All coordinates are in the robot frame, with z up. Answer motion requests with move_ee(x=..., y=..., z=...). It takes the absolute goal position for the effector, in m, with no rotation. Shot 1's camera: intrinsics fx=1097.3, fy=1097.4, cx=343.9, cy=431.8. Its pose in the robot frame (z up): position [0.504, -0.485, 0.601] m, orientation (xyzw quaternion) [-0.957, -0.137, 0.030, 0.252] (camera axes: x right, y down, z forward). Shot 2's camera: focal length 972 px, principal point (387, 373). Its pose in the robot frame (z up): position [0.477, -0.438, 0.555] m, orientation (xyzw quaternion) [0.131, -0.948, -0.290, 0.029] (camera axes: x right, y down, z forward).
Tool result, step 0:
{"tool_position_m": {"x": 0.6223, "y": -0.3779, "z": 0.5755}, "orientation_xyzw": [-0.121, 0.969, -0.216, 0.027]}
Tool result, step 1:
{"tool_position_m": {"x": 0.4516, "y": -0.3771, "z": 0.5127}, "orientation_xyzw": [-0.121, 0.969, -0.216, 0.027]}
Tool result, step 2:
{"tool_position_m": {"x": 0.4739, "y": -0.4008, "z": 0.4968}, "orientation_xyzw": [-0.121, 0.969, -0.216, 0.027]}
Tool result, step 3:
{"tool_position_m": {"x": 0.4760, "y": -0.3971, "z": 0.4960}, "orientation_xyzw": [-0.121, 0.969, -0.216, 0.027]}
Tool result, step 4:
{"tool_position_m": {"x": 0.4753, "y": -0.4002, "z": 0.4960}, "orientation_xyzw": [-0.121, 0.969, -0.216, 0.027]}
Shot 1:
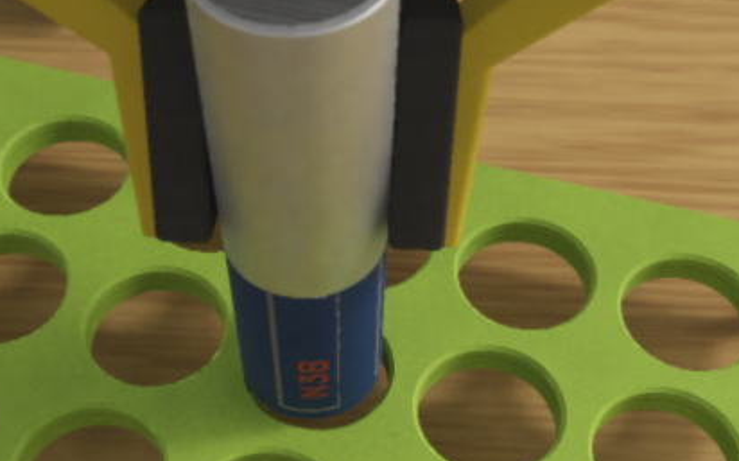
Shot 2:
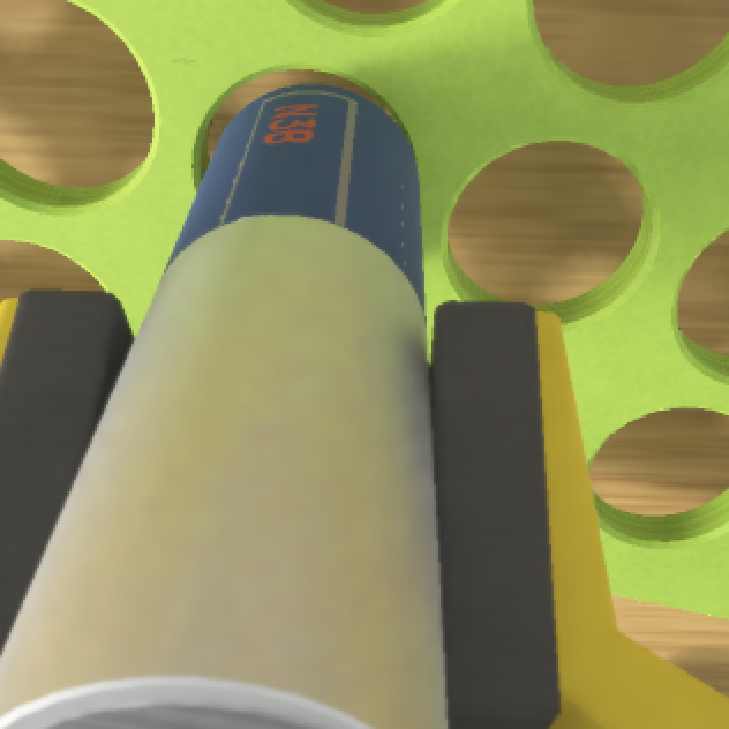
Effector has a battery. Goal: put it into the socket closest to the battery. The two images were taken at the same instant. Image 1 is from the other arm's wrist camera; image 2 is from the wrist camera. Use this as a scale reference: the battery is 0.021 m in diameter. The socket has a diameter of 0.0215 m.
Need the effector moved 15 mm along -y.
move_ee(x=0.4753, y=-0.4152, z=0.4960)
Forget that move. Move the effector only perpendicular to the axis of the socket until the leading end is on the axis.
move_ee(x=0.4766, y=-0.4006, z=0.4960)
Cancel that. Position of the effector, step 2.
{"x": 0.4739, "y": -0.4008, "z": 0.4968}
